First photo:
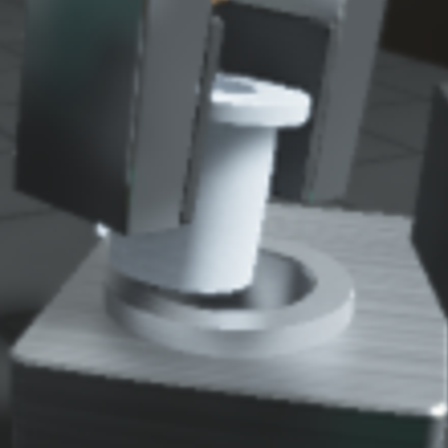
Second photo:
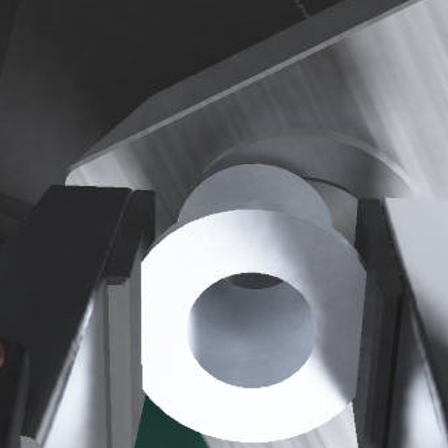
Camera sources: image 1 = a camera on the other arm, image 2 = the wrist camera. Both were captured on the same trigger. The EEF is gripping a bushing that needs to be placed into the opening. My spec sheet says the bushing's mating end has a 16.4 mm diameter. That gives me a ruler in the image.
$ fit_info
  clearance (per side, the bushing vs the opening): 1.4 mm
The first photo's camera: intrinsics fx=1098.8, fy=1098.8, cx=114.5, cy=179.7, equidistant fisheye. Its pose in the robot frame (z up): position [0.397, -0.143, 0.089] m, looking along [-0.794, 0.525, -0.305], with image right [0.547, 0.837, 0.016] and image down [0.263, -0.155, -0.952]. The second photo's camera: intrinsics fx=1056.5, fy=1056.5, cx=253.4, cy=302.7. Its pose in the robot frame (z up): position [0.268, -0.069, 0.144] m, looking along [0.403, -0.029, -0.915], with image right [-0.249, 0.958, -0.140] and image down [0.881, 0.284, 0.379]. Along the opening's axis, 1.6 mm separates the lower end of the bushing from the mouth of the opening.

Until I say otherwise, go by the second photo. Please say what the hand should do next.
Tilt the bushing's tail end 8° left, pivoting on its leading end. Move the bushing 5.6 mm right and 2.0 mm farther from the camera. Then slide it straight in.
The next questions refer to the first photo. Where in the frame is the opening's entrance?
[229, 275]
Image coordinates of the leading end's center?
[179, 265]
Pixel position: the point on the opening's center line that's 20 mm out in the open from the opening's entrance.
[237, 105]
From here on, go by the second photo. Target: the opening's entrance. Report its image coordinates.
[301, 269]
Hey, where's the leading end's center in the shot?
[254, 240]
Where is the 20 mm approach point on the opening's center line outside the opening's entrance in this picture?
[278, 349]
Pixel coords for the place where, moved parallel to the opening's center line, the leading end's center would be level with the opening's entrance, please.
[257, 235]
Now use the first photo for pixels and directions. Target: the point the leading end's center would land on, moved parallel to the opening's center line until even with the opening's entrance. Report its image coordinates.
[179, 279]
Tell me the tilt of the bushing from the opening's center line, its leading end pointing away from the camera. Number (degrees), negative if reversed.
-4
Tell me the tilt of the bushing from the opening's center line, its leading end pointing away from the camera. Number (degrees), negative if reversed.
-4
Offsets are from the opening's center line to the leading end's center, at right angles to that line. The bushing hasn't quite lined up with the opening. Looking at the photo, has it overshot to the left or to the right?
It has overshot to the left.
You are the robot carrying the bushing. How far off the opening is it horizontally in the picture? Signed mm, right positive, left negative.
-5.7 mm
